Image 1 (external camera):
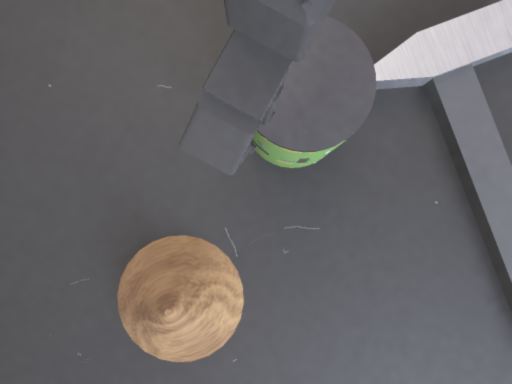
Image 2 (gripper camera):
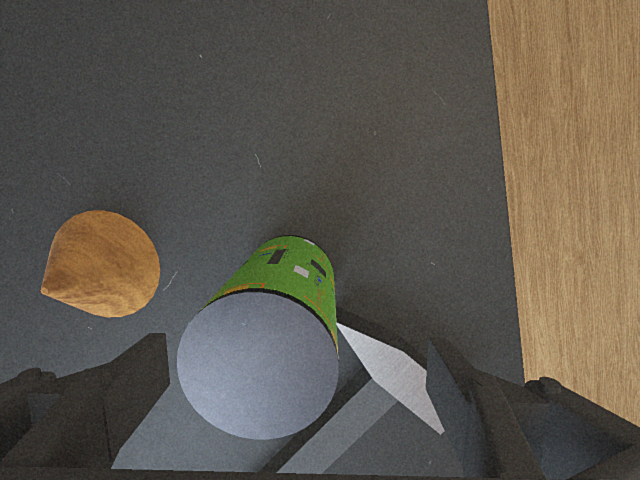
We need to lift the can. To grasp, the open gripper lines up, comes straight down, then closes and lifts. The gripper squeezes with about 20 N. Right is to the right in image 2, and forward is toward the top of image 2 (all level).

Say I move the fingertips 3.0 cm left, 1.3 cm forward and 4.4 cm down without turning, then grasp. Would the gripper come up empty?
Yes.
